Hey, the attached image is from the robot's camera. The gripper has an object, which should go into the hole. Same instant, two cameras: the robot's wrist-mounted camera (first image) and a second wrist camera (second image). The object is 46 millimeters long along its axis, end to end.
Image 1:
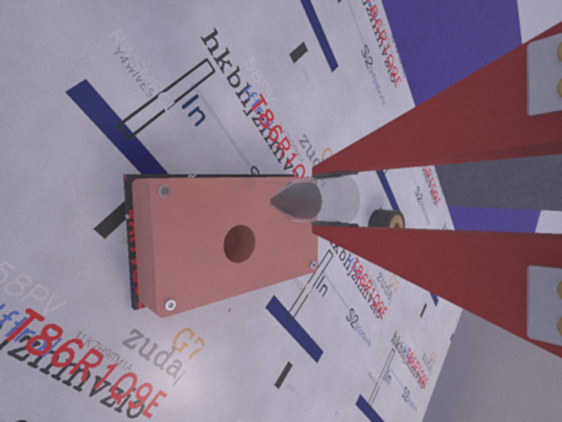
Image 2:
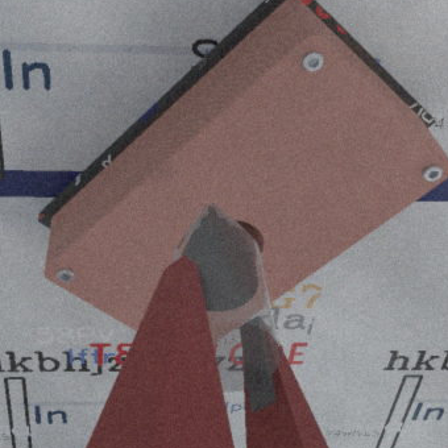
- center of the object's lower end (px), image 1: [272, 201]
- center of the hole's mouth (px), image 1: [240, 243]
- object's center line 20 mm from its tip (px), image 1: [300, 200]
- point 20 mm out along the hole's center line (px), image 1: [264, 249]
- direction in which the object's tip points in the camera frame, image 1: [-0.67, 0.00, 0.74]
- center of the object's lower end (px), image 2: [211, 210]
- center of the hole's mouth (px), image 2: [229, 246]
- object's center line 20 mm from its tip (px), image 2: [217, 264]
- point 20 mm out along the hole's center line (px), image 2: [239, 299]
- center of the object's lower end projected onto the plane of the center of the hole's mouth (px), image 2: [206, 181]
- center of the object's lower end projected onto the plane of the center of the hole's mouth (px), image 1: [258, 200]
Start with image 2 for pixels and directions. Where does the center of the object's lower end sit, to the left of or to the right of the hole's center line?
left
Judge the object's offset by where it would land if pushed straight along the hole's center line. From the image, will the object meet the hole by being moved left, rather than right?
No
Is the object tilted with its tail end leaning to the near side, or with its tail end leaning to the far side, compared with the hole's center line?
near side
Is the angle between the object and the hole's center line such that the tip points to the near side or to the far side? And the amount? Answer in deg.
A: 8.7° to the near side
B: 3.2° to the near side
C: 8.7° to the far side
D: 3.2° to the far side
D
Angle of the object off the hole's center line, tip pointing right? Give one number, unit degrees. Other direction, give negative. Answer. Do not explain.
1.7
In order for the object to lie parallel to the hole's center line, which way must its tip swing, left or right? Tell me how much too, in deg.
1.7° left
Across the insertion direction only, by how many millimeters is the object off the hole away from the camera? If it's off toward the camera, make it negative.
-25.1 mm
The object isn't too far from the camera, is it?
No, it isn't.
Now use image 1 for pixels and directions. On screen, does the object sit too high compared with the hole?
Yes
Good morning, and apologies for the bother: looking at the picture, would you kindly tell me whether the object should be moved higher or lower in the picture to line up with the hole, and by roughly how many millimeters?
Lower, by 24.1 mm
